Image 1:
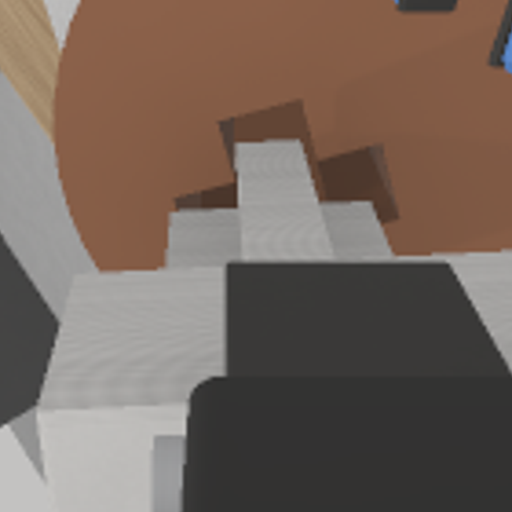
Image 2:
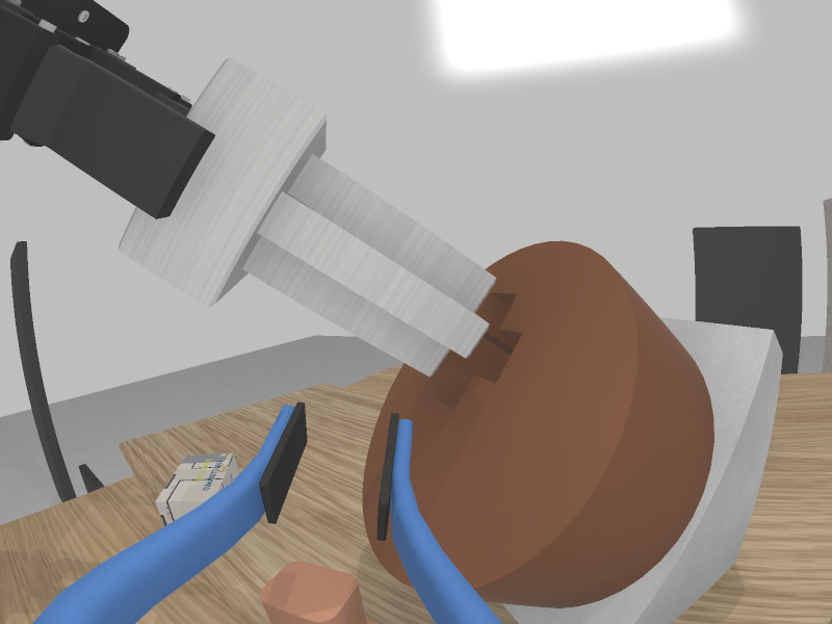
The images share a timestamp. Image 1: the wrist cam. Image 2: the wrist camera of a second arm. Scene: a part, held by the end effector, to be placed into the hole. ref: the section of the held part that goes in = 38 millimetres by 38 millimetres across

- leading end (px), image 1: [270, 232]
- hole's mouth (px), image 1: [286, 208]
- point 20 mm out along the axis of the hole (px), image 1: [293, 249]
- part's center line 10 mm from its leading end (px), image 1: [274, 254]
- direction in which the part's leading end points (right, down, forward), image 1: [-0.01, -0.36, 0.93]
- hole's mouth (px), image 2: [474, 347]
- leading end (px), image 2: [459, 324]
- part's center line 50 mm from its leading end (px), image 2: [328, 242]
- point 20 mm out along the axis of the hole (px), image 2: [428, 317]
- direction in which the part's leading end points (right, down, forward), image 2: [0.81, 0.50, 0.32]
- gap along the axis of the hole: 9 mm
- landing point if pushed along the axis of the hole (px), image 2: [479, 337]
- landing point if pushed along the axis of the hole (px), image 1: [268, 215]

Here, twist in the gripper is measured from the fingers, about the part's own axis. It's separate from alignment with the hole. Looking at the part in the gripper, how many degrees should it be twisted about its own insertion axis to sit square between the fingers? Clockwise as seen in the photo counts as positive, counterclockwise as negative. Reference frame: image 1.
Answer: 3.0°

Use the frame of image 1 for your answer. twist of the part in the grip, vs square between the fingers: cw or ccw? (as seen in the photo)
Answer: ccw

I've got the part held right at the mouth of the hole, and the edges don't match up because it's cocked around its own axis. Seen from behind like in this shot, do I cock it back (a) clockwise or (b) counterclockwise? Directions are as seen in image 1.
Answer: b

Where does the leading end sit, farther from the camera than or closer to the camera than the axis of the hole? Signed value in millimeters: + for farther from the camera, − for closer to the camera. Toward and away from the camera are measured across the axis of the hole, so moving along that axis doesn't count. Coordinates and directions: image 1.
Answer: 1

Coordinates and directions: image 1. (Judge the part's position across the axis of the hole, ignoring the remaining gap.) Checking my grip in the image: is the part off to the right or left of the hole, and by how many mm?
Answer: Left, 4 mm

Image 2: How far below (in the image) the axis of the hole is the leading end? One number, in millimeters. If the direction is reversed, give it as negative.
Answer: -4

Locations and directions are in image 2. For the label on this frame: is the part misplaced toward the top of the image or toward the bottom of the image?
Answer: Top
